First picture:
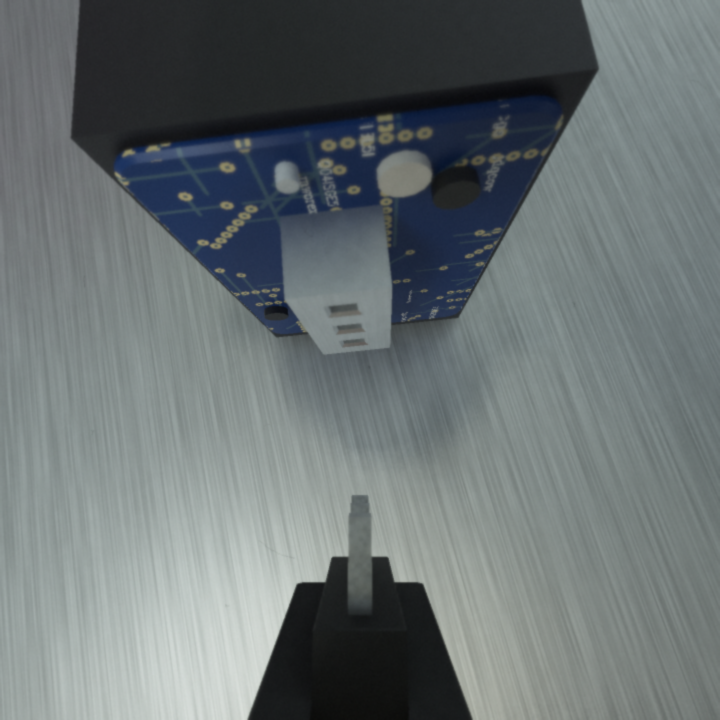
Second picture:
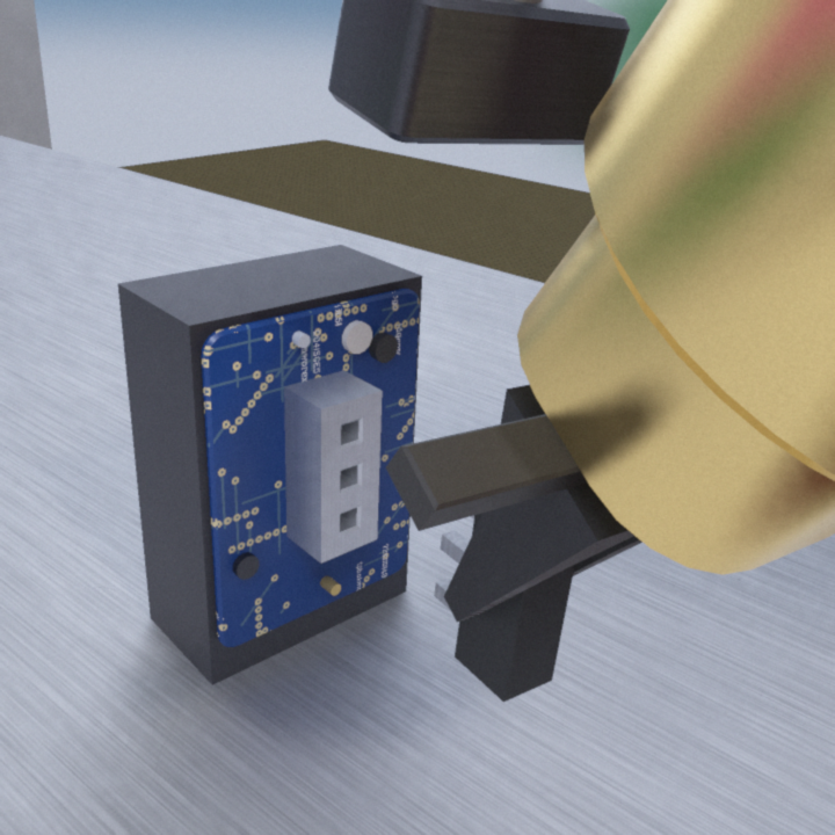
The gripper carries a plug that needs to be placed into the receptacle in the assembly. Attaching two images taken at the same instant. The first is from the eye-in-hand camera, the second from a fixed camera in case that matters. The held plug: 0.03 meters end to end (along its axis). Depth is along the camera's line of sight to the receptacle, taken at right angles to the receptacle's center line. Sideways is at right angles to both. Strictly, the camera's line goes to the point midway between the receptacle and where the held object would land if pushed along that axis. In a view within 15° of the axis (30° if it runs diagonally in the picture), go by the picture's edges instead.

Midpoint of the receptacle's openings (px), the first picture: (349, 329)
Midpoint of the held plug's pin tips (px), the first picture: (360, 504)
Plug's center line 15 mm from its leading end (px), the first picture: (360, 590)
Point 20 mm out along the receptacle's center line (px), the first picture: (358, 424)
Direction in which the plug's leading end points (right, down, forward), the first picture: [0.00, -0.98, 0.20]
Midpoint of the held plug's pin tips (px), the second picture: (447, 539)
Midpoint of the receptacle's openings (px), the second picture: (351, 478)
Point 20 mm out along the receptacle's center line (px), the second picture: (405, 514)
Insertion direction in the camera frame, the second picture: [-0.66, -0.36, 0.67]
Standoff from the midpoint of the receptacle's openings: 35.0 mm
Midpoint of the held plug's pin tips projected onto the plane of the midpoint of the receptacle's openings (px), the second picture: (348, 474)
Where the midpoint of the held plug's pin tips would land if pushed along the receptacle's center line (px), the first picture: (344, 327)
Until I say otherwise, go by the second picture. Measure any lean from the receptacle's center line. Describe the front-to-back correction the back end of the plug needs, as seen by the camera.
Leaning away from the camera
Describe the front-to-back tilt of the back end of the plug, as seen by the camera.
Leaning toward the camera
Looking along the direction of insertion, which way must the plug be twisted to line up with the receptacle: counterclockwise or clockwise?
counterclockwise
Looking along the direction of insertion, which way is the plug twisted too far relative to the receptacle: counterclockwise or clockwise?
clockwise
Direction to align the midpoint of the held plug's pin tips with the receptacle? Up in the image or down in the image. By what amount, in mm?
0.4 mm down
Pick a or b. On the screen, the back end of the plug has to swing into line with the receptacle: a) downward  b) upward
b
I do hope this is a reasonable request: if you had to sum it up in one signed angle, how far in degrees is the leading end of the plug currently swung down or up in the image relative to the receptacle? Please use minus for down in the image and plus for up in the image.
+4°
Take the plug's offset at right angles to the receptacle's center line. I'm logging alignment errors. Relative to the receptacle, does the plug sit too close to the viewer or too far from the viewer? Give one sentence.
It sits too close to the viewer.
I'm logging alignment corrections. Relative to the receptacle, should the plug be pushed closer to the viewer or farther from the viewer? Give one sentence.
It should be pushed farther from the viewer.
